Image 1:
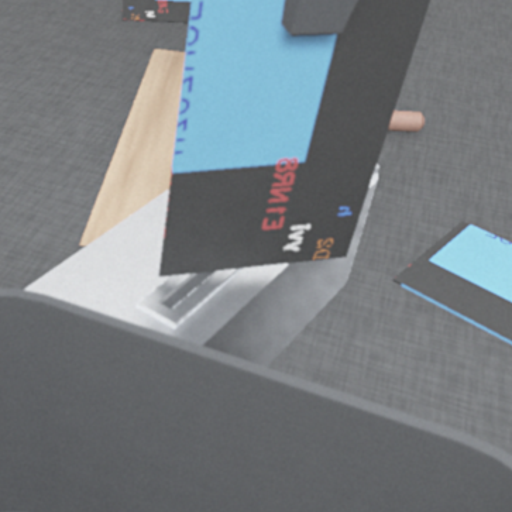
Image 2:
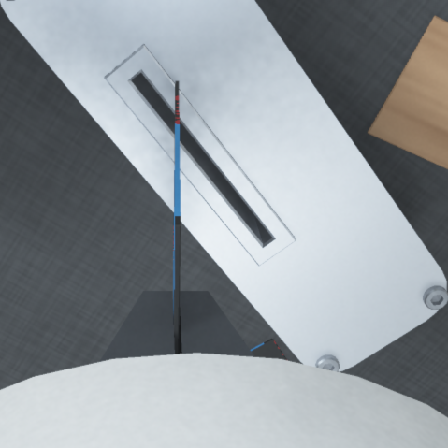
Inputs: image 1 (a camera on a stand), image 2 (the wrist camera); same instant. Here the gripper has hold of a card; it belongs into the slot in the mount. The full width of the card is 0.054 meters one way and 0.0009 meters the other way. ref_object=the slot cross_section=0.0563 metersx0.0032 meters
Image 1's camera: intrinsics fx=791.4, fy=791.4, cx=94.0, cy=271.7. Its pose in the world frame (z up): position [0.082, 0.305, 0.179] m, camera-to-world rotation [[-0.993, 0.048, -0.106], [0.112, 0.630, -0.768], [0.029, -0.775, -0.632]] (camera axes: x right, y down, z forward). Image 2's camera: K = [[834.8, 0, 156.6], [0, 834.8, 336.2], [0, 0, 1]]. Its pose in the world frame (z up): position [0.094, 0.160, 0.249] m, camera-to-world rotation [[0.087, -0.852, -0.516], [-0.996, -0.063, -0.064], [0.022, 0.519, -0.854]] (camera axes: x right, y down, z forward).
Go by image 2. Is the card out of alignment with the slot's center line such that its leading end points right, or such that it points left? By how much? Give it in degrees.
2° right

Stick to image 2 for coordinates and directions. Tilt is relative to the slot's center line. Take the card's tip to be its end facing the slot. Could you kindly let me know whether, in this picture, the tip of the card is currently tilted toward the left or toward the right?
The tip is tilted toward the right.

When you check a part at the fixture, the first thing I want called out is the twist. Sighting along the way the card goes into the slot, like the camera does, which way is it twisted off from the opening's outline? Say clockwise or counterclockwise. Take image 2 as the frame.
clockwise

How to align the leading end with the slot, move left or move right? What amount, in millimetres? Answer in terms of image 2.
8 mm right

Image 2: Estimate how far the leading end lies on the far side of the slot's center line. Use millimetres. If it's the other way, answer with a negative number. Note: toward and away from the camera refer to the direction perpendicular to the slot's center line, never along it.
4
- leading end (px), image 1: (254, 266)
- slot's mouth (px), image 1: (224, 255)
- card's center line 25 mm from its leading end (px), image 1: (271, 191)
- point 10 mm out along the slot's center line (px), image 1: (229, 226)
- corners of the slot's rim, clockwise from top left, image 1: (160, 302), (270, 210), (280, 214), (170, 307)
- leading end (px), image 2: (175, 186)
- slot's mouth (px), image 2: (205, 164)
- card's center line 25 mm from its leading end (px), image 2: (175, 226)
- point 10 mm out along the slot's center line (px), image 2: (208, 178)
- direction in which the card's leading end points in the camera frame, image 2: [0.02, -0.52, 0.85]
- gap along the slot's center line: 1 mm
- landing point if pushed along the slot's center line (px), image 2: (175, 185)
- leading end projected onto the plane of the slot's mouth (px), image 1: (253, 269)

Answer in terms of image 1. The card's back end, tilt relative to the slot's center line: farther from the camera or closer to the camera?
closer

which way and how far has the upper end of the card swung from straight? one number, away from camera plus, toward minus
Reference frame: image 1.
-2°
